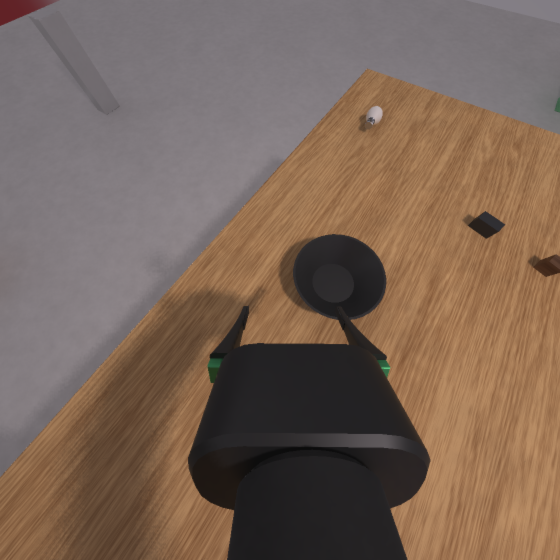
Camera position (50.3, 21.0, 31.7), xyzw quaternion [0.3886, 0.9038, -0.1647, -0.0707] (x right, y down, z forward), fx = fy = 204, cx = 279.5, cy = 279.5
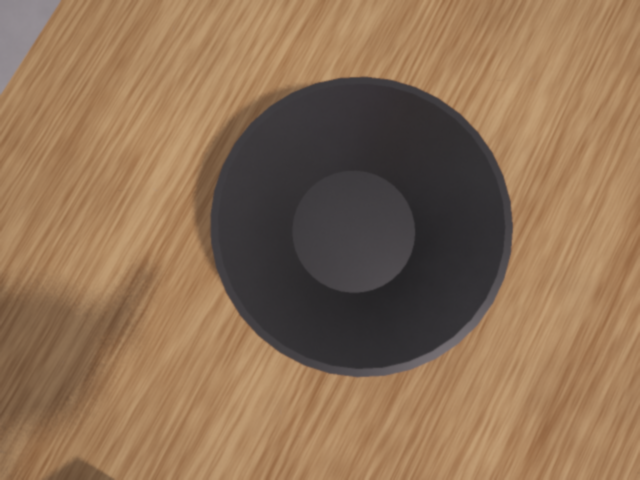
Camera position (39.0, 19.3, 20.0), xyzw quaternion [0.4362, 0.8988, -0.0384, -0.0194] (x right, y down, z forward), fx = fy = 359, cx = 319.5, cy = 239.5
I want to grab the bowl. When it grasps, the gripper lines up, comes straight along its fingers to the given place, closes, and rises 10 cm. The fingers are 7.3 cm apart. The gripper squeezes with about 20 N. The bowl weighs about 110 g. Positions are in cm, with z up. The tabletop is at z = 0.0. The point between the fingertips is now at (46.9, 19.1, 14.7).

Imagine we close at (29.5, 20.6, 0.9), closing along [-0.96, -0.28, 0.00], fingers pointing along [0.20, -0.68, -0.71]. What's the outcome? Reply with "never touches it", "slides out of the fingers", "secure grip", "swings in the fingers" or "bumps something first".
bumps something first
